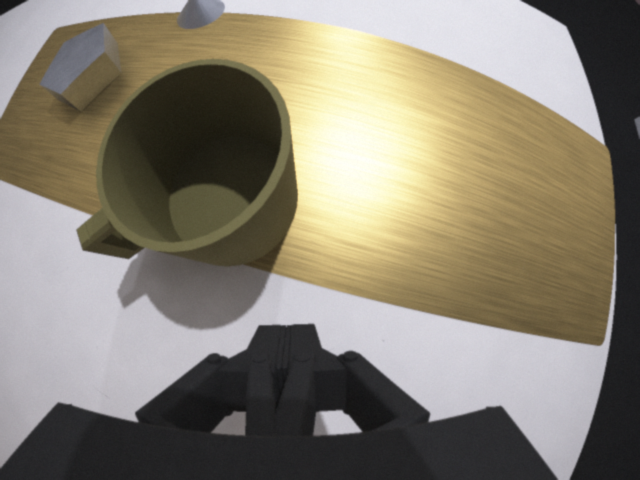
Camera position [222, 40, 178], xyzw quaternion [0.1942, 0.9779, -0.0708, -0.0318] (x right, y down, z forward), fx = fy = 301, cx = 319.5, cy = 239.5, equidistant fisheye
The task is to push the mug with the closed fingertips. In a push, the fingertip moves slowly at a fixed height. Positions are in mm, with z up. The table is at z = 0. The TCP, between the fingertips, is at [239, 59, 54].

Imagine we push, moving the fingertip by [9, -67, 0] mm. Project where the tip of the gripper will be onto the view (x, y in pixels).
[213, 205]

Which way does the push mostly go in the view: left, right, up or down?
up

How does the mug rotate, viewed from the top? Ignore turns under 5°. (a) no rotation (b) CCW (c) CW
a

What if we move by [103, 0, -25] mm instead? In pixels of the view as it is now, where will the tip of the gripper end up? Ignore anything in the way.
[130, 388]

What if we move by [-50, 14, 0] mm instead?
[407, 326]

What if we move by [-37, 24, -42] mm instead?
[370, 340]

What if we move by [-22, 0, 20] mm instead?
[341, 331]

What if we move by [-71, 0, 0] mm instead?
[438, 276]
